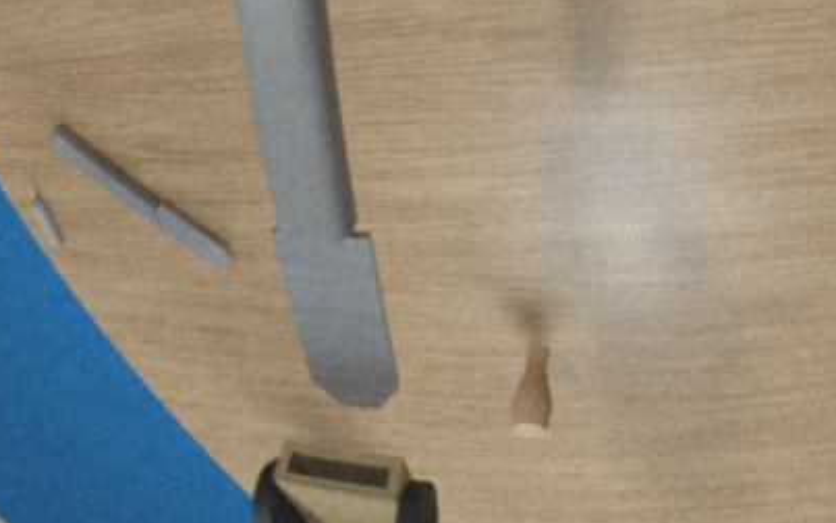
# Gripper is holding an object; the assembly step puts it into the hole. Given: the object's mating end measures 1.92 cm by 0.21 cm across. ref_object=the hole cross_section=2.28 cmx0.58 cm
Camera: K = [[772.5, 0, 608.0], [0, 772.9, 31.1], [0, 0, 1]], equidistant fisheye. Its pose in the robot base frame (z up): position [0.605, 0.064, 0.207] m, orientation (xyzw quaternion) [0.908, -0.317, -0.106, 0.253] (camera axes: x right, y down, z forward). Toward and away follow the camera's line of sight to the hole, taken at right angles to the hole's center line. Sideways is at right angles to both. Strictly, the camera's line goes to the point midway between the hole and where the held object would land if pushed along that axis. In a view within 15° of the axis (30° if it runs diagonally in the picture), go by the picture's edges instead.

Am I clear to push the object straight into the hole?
No. Tilt the object's tail end 7° left and 8° towards the camera, pivoting on its leading end. Roll it 4° clockwise, as seen from its tail end. Move the object 11.6 mm left and 9.9 mm towards the camera. Then push it straight in.
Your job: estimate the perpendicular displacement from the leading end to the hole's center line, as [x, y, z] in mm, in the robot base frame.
[-2.6, 1.8, 14.9]
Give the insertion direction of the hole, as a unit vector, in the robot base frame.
[-0.64, -0.77, -0.02]
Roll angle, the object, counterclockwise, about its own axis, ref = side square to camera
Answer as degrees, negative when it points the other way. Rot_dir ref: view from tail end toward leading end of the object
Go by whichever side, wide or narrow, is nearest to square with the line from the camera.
-23
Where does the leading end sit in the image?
[362, 405]
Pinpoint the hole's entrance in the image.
[337, 469]
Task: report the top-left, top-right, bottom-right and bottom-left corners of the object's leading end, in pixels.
[344, 402], [381, 405], [380, 408], [344, 405]
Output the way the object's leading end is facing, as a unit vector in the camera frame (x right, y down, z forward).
[-0.02, 0.93, 0.38]
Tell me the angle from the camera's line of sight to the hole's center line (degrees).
29°
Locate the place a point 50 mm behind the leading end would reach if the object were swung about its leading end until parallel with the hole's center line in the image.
[301, 260]
